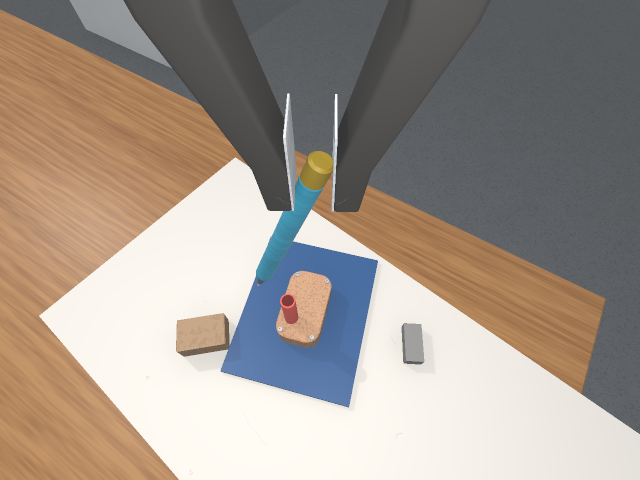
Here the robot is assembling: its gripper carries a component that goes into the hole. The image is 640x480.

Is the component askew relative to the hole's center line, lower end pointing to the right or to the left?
left

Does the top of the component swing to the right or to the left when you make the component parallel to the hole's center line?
left

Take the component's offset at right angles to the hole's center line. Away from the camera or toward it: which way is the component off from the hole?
toward

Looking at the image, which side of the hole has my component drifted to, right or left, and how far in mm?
Left, 15.3 mm

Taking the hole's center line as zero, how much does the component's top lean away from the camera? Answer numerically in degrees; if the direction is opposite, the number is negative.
-6.7

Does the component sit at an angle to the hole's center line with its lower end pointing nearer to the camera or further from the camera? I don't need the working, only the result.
further
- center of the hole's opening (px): (287, 300)
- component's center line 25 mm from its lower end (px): (267, 267)
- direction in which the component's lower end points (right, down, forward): [-0.33, 0.46, 0.82]
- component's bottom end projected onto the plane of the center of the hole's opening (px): (274, 327)
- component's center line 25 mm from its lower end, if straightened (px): (250, 265)
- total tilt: 19.2 degrees
